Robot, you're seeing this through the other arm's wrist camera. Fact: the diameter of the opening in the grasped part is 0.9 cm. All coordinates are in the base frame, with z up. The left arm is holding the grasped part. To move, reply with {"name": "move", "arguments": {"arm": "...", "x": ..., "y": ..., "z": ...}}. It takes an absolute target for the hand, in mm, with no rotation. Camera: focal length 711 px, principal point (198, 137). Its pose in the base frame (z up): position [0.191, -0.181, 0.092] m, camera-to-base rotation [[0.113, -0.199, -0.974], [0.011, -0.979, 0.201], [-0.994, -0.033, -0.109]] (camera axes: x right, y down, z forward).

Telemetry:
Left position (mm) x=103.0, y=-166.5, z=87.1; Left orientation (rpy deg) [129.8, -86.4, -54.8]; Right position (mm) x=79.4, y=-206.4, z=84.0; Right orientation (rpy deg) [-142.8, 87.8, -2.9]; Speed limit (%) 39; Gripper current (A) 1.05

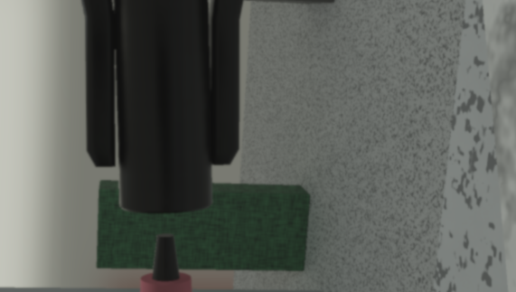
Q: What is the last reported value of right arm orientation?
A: [-142.8, 87.8, -2.9]
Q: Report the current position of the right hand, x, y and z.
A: x=79.4, y=-206.4, z=84.0
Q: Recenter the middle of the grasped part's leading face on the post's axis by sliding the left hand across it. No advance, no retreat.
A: {"name": "move", "arguments": {"arm": "left", "x": 91.9, "y": -163.5, "z": 86.6}}
